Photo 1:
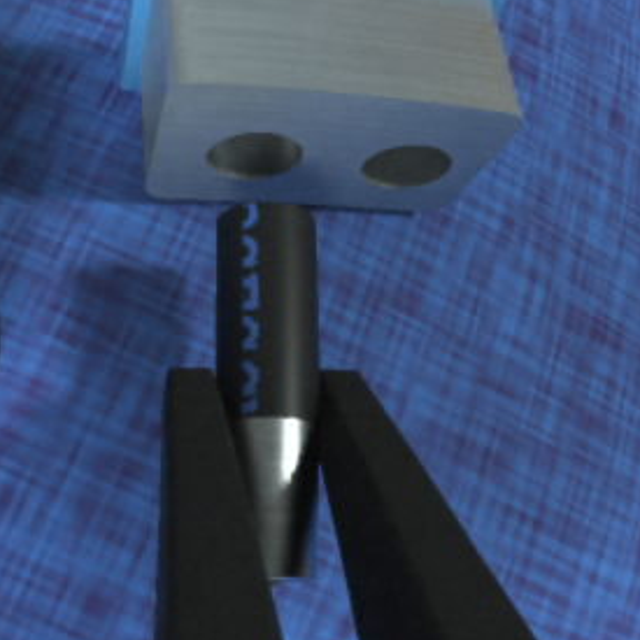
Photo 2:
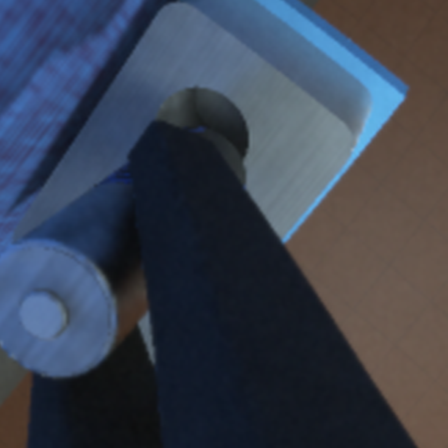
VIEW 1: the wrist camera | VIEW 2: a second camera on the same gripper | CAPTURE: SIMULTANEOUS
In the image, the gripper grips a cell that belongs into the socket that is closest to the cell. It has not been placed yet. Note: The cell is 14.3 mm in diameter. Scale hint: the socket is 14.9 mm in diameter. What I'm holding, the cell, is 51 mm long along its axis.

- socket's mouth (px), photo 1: (254, 156)
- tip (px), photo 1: (265, 220)
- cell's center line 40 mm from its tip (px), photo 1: (265, 503)
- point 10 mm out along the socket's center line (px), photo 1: (259, 215)
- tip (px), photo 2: (197, 176)
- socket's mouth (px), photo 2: (200, 135)
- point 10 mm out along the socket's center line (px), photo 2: (181, 155)
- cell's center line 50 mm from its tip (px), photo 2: (46, 311)
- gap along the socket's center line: 12.4 mm
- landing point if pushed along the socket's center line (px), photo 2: (220, 149)
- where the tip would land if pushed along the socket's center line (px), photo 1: (258, 145)
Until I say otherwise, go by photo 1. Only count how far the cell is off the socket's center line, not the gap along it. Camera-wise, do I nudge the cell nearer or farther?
farther
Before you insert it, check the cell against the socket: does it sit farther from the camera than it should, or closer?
Closer
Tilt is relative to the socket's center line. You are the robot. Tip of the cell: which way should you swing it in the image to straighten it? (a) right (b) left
b
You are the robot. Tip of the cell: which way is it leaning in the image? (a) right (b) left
a
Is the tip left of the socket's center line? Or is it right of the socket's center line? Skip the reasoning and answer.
right
